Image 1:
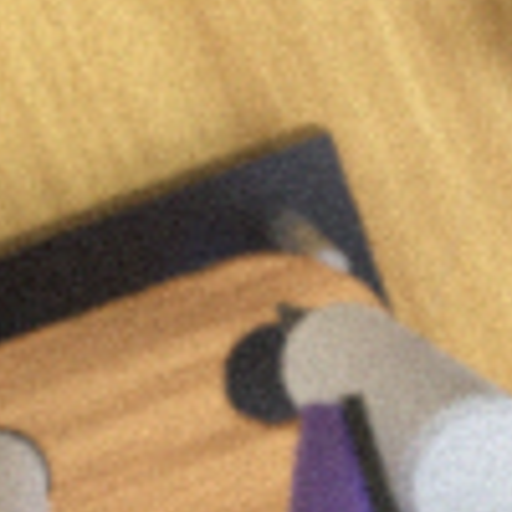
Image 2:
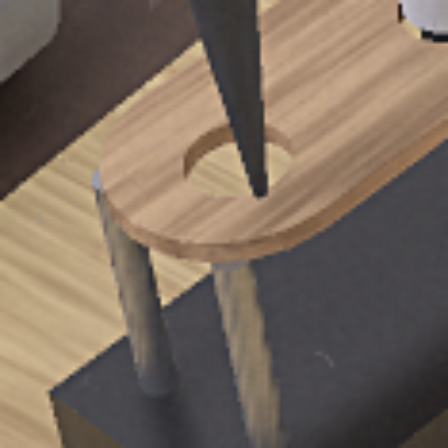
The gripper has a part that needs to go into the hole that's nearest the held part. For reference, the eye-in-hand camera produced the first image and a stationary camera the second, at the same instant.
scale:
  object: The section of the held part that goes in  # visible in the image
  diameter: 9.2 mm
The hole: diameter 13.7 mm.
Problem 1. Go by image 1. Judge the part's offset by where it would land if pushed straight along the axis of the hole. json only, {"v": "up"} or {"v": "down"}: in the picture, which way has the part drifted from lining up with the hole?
{"v": "up"}
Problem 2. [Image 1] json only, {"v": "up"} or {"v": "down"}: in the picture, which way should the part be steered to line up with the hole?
{"v": "down"}
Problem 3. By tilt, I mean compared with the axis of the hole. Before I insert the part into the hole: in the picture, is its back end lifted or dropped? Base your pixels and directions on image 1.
Lifted
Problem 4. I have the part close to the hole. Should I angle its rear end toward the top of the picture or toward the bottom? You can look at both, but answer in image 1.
Bottom
